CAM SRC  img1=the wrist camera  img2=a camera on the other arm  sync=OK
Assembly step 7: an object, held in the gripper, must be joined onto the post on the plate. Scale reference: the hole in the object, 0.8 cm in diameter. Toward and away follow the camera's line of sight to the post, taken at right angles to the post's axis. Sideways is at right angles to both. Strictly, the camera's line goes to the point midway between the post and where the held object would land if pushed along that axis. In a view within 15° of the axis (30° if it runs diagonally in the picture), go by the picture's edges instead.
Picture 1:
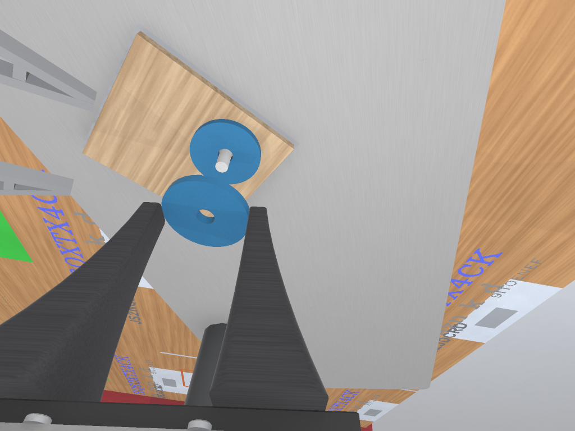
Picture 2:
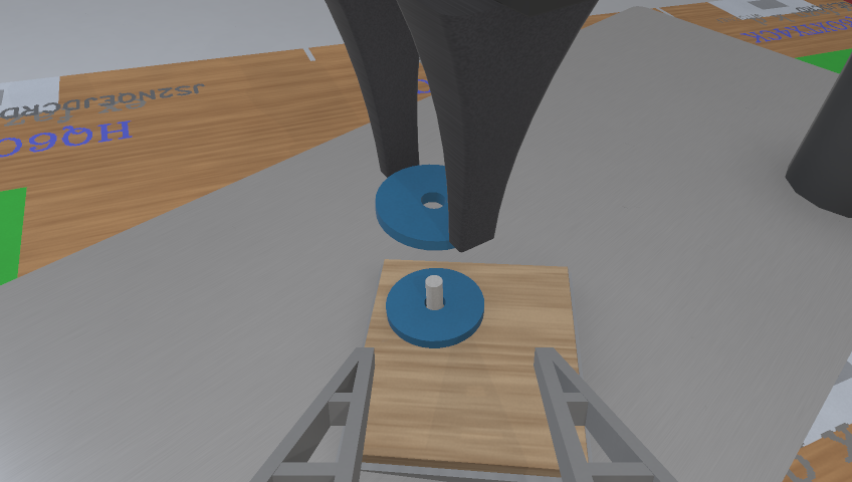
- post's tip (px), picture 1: x=221, y=167
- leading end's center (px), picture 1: x=208, y=210
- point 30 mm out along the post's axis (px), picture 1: x=209, y=205
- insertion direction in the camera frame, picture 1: [0.02, -0.65, 0.76]
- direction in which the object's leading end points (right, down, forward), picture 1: [0.12, -0.67, 0.73]
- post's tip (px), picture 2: x=433, y=281
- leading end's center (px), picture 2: x=432, y=210
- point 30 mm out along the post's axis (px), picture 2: x=430, y=216
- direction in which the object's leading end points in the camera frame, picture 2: [-0.04, 0.70, 0.72]
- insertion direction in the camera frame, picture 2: [0.04, 0.74, 0.67]
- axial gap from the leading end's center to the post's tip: 32.5 mm
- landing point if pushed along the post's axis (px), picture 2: x=435, y=280
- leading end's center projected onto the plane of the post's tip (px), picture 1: x=221, y=168
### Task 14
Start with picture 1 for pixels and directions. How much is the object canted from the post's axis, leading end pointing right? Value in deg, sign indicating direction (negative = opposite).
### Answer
+5
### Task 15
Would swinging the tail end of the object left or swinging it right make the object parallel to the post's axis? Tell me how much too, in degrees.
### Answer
right, 5°
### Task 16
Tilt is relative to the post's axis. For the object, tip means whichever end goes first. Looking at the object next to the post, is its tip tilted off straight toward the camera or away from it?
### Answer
Its tip is tilted off toward the camera.
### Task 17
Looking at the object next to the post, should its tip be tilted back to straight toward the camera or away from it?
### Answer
Its tip should be tilted back away from the camera.
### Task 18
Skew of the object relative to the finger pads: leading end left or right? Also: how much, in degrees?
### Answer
right, 5°
